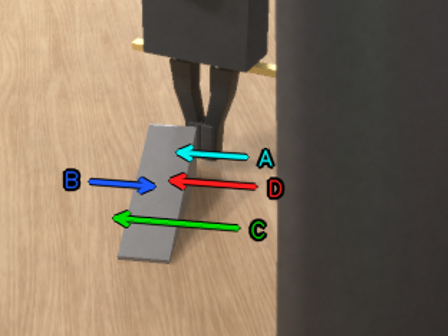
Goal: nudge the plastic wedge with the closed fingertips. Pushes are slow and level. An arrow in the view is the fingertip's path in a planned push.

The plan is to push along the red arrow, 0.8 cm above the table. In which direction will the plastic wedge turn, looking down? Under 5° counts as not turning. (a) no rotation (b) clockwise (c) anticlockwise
c
